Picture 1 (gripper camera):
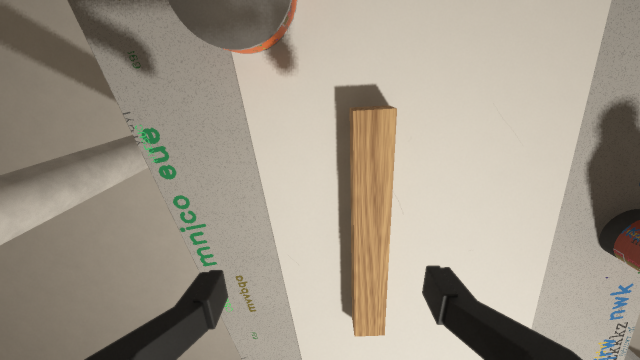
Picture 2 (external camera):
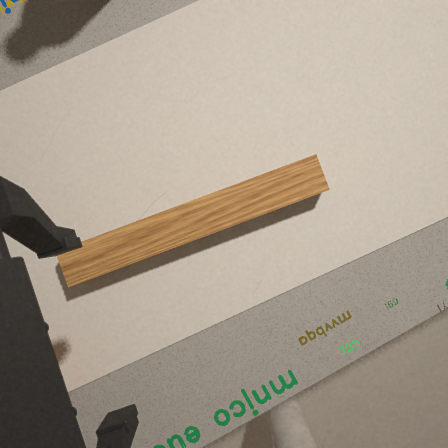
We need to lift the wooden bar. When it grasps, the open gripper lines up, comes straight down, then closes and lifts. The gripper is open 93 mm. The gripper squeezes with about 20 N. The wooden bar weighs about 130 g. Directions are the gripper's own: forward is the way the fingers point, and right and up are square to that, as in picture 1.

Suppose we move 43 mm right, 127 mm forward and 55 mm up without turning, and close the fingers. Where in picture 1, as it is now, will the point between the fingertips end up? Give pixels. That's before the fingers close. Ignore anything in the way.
[371, 119]

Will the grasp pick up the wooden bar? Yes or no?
Yes

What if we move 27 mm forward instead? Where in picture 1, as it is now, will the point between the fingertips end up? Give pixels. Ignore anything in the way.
[323, 246]

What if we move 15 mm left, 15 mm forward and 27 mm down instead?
[298, 299]
